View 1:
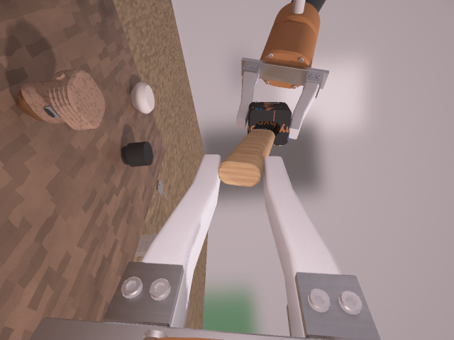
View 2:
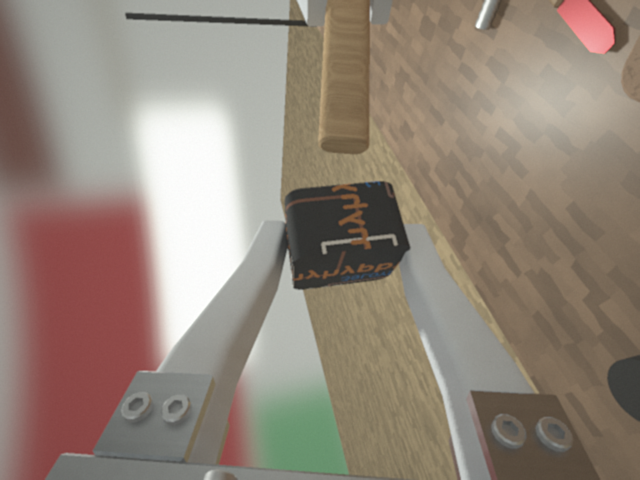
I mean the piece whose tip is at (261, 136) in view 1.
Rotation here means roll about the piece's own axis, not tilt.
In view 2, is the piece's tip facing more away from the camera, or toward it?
toward
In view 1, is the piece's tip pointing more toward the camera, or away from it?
away
